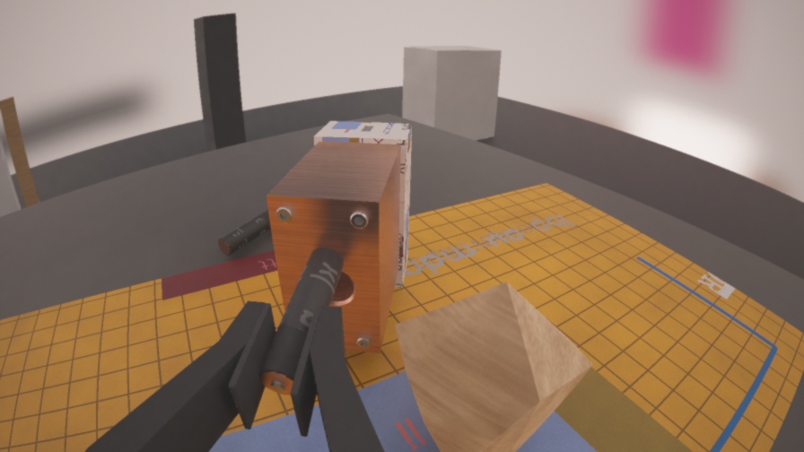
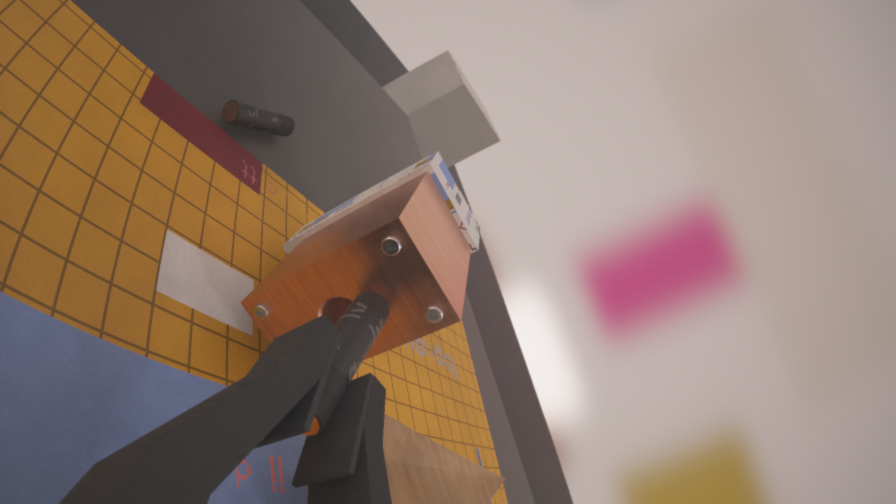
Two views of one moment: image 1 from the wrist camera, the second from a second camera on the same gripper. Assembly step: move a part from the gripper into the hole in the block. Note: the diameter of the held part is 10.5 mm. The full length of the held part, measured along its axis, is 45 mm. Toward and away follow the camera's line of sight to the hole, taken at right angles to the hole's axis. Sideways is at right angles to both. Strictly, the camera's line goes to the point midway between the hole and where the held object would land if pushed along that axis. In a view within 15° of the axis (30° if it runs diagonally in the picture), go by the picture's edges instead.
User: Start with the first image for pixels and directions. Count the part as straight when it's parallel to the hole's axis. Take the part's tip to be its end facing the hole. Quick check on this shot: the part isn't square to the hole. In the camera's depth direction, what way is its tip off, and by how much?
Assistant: Toward the camera, 7.2°
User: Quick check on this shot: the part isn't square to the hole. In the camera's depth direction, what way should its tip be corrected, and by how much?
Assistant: Away from the camera, 7.2°
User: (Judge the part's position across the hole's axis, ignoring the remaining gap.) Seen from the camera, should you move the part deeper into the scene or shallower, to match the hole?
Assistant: Deeper
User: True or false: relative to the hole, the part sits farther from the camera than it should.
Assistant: False
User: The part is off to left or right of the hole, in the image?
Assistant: Left
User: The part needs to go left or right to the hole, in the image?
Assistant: Right
